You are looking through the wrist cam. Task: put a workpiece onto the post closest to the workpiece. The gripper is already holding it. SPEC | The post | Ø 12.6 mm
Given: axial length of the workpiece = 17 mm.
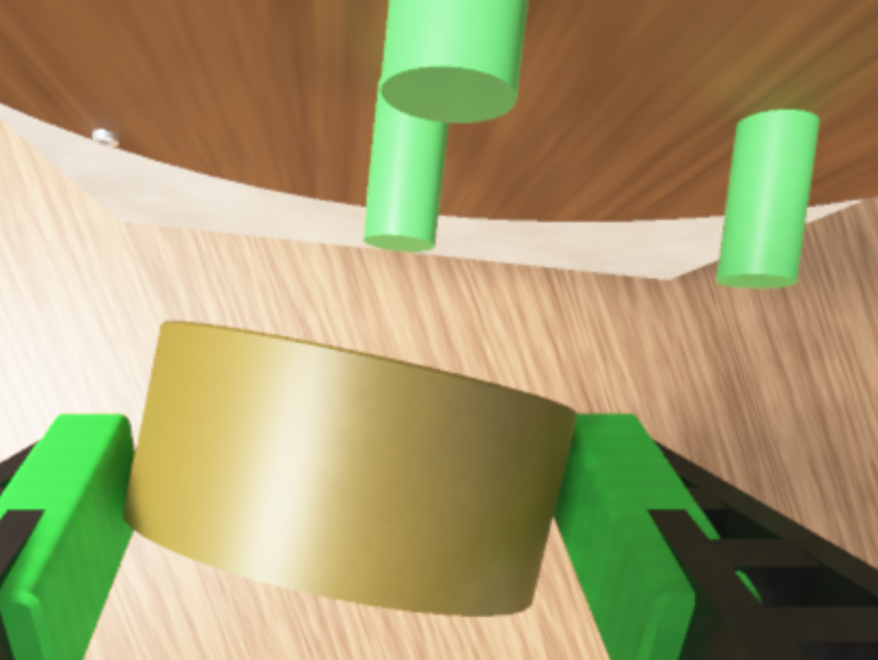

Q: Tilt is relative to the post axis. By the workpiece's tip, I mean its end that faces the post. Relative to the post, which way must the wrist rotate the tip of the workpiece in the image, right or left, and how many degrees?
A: Left, 6 degrees

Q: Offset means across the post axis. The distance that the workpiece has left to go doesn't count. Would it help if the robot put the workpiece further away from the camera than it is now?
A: Yes

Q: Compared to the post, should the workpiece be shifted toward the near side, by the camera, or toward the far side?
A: Toward the far side, 2 mm.

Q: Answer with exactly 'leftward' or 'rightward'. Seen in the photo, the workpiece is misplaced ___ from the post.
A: leftward

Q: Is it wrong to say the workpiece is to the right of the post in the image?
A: Yes
